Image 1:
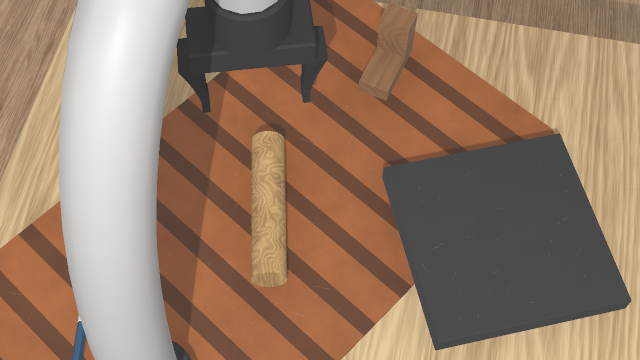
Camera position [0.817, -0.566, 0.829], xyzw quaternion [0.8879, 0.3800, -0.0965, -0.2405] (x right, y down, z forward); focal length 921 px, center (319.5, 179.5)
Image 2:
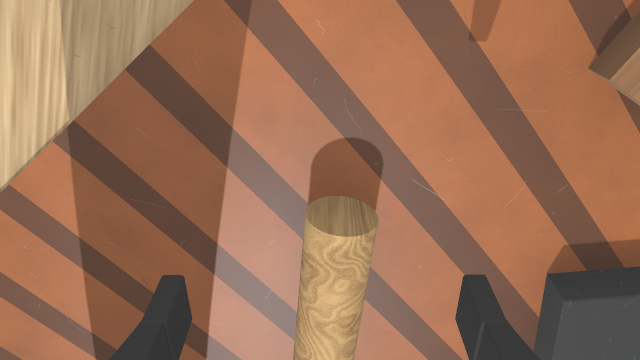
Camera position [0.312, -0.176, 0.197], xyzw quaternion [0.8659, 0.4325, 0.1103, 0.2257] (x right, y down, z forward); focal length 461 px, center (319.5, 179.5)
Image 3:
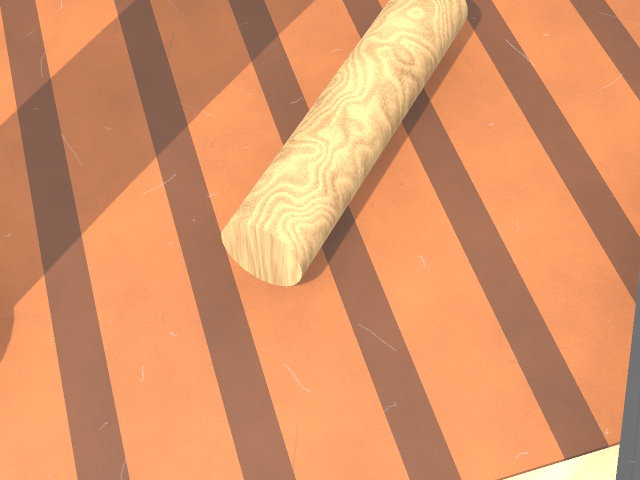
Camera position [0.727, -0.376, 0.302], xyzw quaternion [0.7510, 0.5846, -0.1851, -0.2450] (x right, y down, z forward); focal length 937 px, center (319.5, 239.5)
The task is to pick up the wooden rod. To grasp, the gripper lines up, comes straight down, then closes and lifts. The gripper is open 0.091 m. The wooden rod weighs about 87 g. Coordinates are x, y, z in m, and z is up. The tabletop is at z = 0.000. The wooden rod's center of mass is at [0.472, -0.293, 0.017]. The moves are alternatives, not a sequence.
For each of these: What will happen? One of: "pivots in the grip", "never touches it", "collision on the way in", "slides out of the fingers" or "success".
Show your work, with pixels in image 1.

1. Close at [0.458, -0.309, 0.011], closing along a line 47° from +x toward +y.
Open fingertips: [202, 211] and [293, 210]
Their height above the table: 0.011 m
Way in: clear.
The fingers overlap it by 0.023 m from their tips.
Width at the pads: 0.033 m
Once gripped, the pads press on it head-on.
Weight: about 87 g
Center of mass: [268, 206], 0.002 m horizontally from the middle of where it's gripped
The pads can hold that.
Answer: success

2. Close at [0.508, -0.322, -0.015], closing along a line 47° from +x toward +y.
Open fingertips: [227, 262] and [317, 262]
Their height above the table: -0.015 m
Way in: a finger hits the table at [324, 247].
Answer: collision on the way in

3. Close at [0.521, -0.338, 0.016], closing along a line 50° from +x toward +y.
Open fingertips: [221, 270] and [315, 265]
Their height above the table: 0.016 m
Way in: clear.
The fingers overlap it by 0.018 m from their tips.
Width at the pads: 0.034 m
Once gripped, the pads press on it head-on.
Weight: about 87 g
Center of mass: [268, 206], 0.066 m horizontally from the middle of where it's gripped
The pads can hold that.
Answer: success
